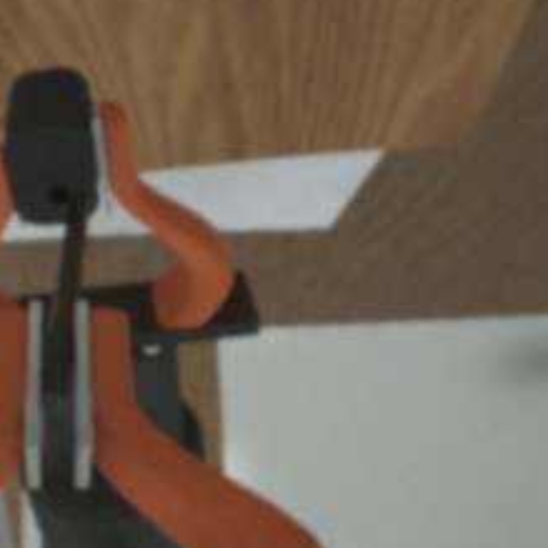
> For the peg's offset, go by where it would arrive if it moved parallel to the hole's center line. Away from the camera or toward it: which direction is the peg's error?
Toward the camera.
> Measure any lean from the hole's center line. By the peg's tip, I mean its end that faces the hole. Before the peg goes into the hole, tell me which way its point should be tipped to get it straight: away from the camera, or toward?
Toward
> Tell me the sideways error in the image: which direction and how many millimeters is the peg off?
Right, 4.4 mm
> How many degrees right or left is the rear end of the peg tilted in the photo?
5° left.
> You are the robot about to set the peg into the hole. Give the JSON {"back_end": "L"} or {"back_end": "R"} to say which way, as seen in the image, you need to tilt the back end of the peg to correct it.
{"back_end": "R"}
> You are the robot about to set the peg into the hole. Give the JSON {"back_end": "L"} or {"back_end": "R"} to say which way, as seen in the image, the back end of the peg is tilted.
{"back_end": "L"}
